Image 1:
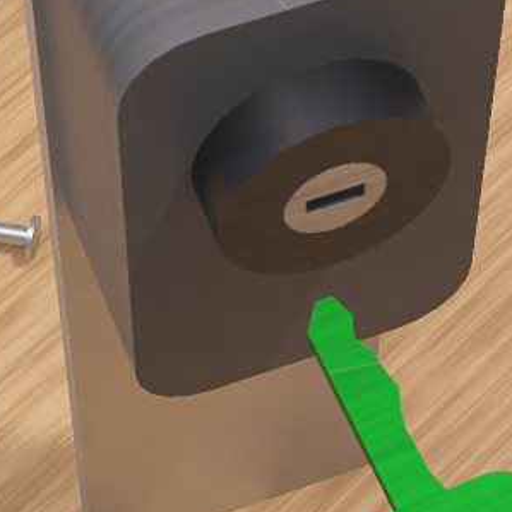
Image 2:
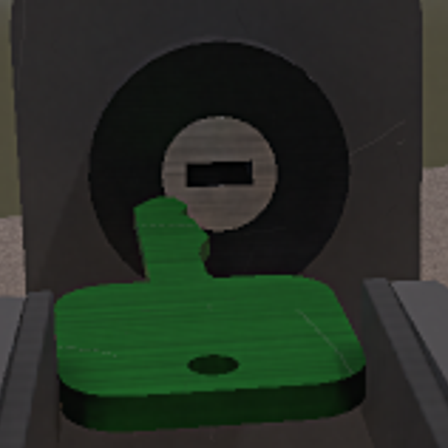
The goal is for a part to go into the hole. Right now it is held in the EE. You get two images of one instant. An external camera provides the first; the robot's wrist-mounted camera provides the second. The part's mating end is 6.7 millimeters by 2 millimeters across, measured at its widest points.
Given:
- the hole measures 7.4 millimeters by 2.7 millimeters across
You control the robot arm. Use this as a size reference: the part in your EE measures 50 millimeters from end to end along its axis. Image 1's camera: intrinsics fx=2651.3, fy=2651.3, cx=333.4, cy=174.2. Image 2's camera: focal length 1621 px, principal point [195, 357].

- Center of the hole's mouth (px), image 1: [335, 198]
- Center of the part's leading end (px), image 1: [322, 302]
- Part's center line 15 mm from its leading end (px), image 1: [380, 416]
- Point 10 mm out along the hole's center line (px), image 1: [368, 267]
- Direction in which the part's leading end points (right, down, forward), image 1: [-0.43, -0.82, 0.38]
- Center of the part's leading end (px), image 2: [164, 206]
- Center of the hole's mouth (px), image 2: [219, 174]
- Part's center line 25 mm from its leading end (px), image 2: [188, 291]
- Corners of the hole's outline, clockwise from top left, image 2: [185, 163], [252, 160], [253, 185], [186, 187]
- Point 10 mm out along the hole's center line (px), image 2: [223, 189]
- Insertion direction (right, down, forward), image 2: [-0.03, -0.26, 0.96]
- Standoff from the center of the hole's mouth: 11.8 mm
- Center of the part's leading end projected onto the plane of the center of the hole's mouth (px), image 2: [163, 187]
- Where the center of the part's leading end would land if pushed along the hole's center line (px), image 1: [284, 220]
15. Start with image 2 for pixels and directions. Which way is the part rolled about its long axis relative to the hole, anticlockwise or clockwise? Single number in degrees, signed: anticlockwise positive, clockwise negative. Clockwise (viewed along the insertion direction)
0
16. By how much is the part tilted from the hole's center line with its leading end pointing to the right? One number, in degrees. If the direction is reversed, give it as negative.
-4
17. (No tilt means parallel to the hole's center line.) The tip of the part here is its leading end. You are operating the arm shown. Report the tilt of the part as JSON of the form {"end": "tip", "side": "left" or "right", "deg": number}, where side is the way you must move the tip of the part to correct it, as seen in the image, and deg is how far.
{"end": "tip", "side": "right", "deg": 4}
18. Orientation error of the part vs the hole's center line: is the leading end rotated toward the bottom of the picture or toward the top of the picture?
Up
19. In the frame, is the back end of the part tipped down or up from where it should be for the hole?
down
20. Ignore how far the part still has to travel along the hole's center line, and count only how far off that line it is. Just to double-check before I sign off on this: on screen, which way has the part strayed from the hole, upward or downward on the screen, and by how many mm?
Downward, 1.5 mm
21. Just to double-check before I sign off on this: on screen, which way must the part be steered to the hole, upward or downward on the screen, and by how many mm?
Upward, 1.5 mm
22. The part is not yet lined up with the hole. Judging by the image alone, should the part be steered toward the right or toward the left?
Toward the right
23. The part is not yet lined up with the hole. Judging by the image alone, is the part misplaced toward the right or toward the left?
Toward the left
